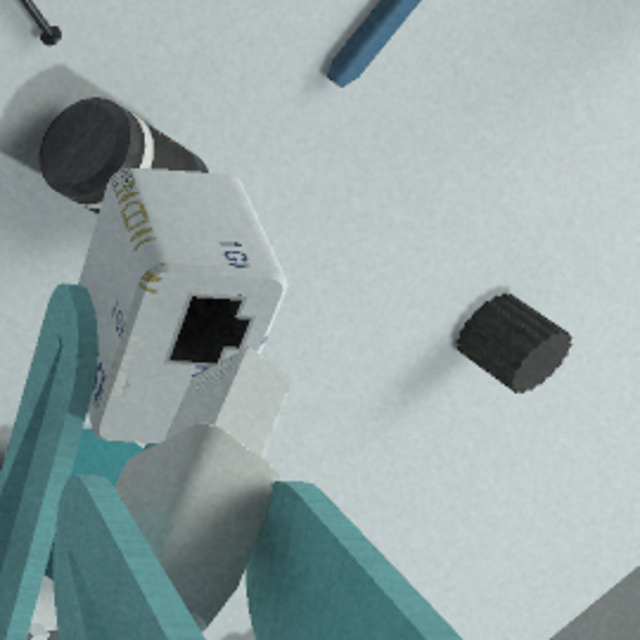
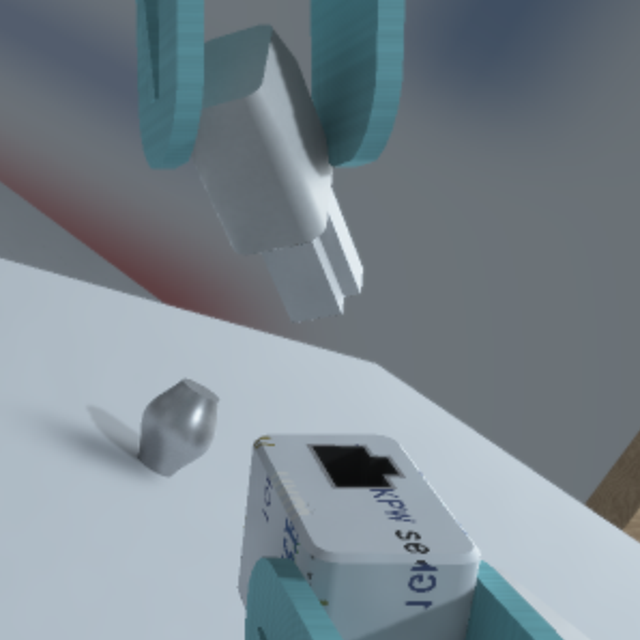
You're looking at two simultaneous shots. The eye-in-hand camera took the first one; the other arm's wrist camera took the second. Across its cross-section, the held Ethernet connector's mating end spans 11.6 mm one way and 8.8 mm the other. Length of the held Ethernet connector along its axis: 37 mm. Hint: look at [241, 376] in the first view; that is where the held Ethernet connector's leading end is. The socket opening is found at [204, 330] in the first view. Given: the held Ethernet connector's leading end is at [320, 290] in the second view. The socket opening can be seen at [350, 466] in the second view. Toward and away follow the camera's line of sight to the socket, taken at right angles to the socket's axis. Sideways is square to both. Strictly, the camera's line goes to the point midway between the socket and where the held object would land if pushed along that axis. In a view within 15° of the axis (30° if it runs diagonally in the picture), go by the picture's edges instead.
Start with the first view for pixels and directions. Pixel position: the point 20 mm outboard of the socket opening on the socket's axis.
[242, 430]

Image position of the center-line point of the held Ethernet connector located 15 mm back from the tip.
[201, 467]

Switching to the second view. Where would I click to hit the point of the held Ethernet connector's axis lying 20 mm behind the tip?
[272, 175]

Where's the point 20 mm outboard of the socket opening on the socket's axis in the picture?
[369, 324]

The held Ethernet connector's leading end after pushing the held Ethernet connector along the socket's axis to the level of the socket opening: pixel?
[303, 433]

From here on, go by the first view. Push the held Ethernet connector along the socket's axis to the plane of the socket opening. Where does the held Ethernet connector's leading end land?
[200, 272]

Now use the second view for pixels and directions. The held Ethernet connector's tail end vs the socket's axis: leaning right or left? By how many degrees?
21.4° left

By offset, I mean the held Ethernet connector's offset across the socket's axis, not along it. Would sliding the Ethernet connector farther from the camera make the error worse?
Yes

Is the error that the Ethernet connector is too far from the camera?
Yes

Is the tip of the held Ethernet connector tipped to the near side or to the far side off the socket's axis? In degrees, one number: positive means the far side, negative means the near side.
24.9

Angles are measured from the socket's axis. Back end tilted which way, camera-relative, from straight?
Toward the camera.

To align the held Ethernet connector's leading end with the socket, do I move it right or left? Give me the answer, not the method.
Right

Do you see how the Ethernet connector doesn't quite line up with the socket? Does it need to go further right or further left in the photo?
It needs to go further right.

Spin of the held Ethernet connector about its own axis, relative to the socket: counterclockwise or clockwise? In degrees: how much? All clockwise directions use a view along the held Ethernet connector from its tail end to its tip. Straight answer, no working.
21.3° clockwise

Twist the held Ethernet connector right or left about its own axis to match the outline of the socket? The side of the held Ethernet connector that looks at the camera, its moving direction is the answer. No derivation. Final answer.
Right

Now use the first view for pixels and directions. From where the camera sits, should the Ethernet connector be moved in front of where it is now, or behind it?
behind

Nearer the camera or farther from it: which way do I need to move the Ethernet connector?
Farther from it.
